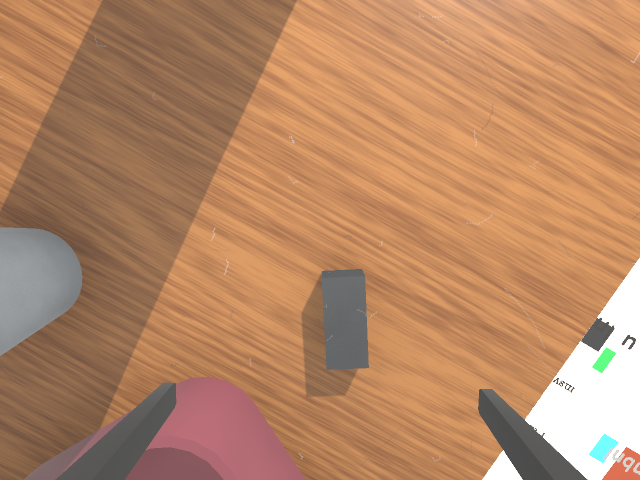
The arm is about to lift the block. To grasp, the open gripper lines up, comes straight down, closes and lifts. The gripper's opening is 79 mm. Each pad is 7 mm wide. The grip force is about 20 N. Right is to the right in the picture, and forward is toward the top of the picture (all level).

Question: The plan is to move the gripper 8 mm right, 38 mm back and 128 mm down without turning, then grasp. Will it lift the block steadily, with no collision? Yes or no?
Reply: Yes

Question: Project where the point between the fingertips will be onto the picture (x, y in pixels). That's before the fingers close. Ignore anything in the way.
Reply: (341, 349)

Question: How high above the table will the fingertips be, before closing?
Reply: 7 mm

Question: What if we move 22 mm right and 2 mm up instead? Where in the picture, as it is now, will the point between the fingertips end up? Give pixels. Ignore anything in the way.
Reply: (411, 401)

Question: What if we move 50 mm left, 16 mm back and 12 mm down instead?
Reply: (159, 424)

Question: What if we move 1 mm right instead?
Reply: (330, 396)

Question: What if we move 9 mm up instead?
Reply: (325, 415)

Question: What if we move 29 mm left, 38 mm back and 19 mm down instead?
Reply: (234, 478)

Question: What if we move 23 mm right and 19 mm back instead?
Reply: (412, 464)

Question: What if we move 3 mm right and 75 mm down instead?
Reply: (333, 312)
